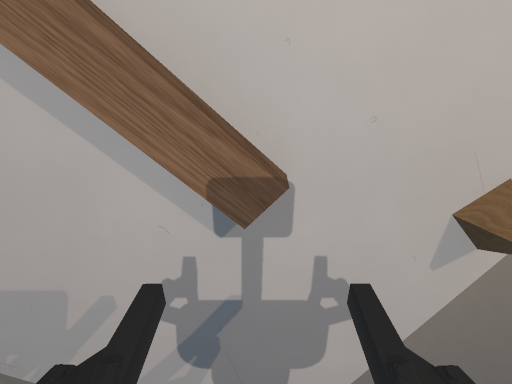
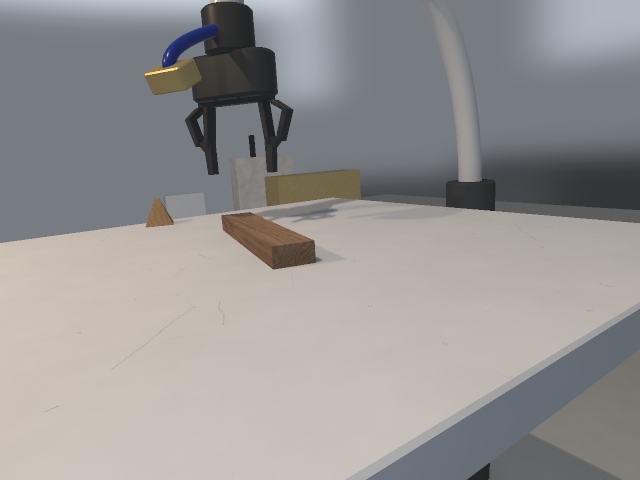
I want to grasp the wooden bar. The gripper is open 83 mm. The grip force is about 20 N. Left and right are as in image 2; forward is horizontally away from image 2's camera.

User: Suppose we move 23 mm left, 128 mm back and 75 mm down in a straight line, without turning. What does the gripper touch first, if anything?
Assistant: The wooden bar
